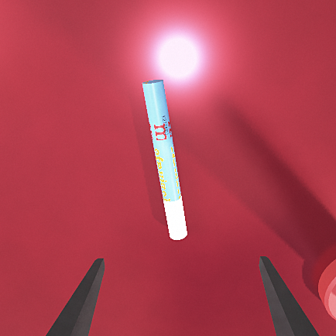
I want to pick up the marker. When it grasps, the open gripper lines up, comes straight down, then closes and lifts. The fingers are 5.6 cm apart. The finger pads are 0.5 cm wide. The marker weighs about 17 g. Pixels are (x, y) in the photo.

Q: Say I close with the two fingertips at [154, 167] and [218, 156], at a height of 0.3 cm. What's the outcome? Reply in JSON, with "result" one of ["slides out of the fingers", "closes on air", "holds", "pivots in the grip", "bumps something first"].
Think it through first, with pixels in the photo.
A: Way in: clear.
The fingers overlap it by 1.3 cm from their tips.
Width at the pads: 1.5 cm
Once gripped, the pads press on it head-on.
Weight: about 17 g
Center of mass: [167, 166], 0.1 cm horizontally from the middle of where it's gripped
The pads can hold that.
Answer: {"result": "holds"}
